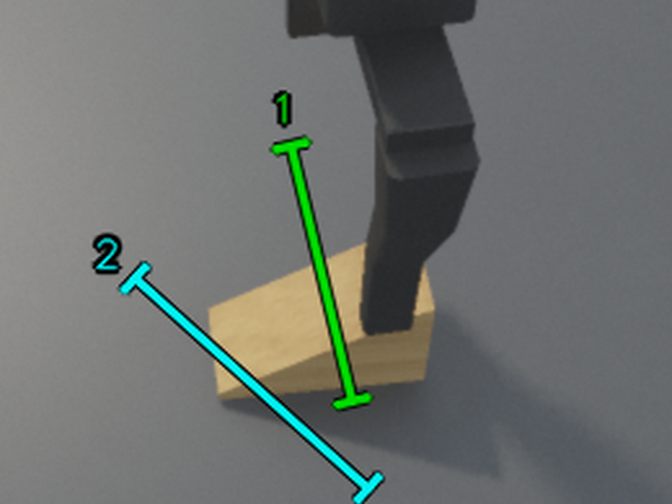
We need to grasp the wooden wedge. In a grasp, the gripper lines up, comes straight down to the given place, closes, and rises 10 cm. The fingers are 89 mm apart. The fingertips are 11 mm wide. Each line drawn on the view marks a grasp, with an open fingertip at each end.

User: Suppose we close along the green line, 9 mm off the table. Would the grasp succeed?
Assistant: Yes.
